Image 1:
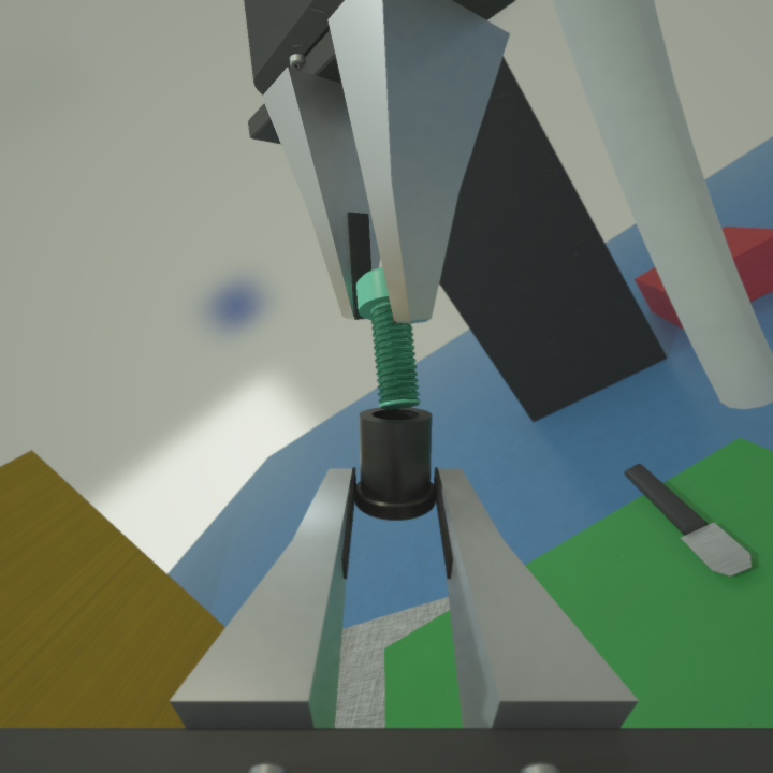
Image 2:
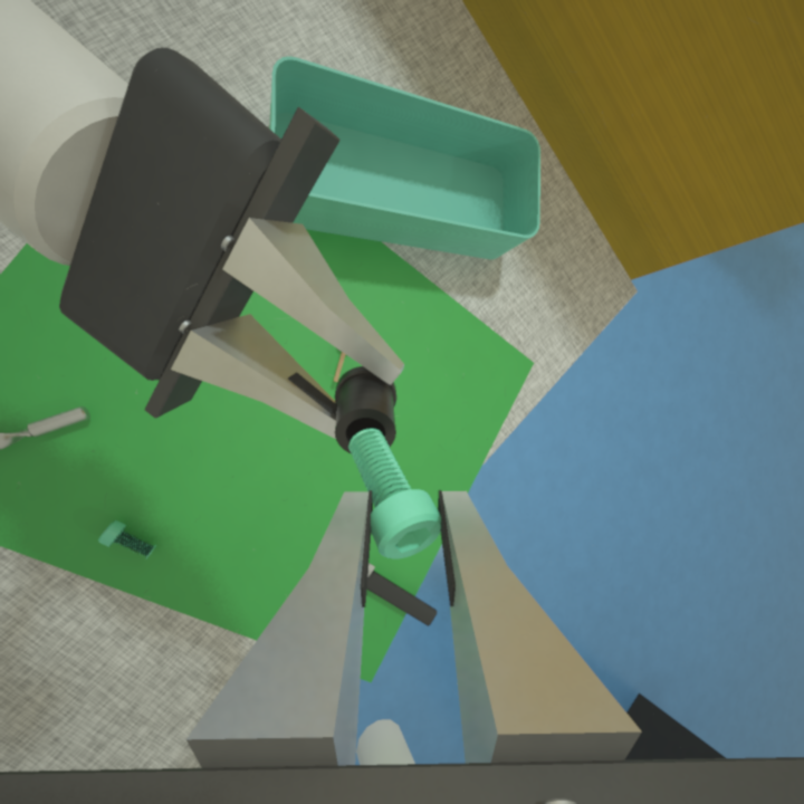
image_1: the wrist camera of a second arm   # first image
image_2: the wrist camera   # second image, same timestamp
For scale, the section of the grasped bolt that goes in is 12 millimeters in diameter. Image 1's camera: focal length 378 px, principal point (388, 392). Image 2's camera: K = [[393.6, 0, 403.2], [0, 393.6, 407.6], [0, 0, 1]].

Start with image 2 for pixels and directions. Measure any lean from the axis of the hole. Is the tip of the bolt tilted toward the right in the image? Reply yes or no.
no
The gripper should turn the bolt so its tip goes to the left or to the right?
So the tip goes to the right.
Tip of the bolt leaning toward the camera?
Yes
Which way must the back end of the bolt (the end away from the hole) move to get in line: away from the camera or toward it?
Toward it
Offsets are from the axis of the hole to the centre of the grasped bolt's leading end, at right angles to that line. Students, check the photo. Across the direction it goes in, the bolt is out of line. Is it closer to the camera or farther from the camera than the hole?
Farther
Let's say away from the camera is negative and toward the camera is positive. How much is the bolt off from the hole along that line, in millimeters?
-1.6 mm
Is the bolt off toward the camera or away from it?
away
